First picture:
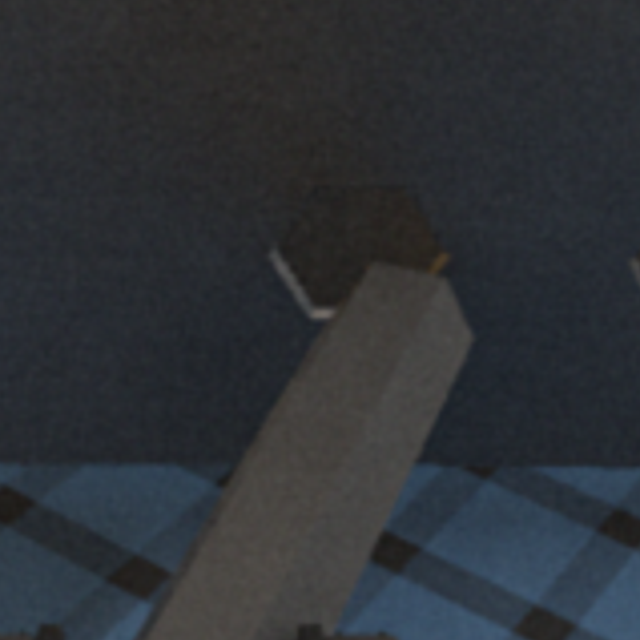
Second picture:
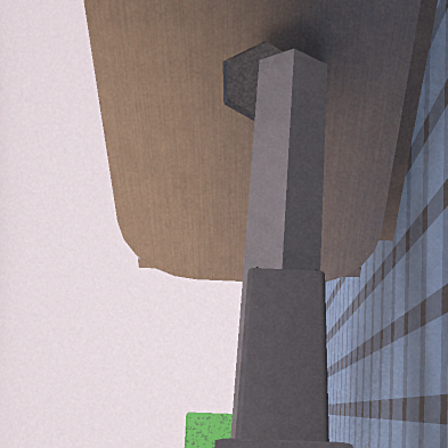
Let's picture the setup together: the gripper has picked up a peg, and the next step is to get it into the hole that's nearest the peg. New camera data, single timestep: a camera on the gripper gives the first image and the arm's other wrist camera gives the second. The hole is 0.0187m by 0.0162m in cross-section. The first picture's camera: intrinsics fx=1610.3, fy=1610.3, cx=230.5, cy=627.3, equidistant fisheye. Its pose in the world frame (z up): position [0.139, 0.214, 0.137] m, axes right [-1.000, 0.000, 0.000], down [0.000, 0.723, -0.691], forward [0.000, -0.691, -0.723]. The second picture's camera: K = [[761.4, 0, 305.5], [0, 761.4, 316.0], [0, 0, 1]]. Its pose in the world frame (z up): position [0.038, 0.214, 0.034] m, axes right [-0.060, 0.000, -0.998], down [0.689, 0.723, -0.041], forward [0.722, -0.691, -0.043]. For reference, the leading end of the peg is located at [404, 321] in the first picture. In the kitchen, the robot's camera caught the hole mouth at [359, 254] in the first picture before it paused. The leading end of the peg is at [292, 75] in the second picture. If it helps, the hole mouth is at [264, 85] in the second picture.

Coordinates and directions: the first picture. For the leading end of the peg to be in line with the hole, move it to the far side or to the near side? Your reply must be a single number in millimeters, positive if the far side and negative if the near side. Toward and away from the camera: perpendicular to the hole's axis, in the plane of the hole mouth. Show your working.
The first picture: tip at [404, 321], hole at [359, 254]
The second picture: tip at [292, 75], hole at [264, 85]
Let g be the gap along the axis, d the offset away from the first picture's camera, and s the offset to the right in the first picture
s ≈ 4.1 mm
In the first picture it looks 8.0 mm out along the axis: 0.55 g + 0.84 d - 0.02 s = 8.0
In the second picture it looks 5.8 mm across the axis (right is positive): 0.98 d - 0.21 s = 5.8
Solving: g = 4.3 mm, d = 6.8 mm
Final answer: -6.8
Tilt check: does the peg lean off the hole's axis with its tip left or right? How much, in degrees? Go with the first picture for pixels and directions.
21° right
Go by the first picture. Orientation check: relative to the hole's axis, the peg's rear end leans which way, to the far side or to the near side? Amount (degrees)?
5° to the near side
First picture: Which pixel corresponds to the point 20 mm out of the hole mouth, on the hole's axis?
[371, 361]
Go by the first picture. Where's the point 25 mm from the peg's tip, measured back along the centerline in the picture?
[333, 452]
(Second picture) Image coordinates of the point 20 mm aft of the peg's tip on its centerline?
[288, 155]
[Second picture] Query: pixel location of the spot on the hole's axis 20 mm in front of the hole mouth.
[260, 136]
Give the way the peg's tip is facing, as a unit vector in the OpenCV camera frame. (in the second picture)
[0.04, -0.92, 0.38]
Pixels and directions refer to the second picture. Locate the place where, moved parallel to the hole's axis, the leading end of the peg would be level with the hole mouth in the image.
[292, 65]
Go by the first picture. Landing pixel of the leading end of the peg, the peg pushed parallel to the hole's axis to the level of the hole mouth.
[401, 299]
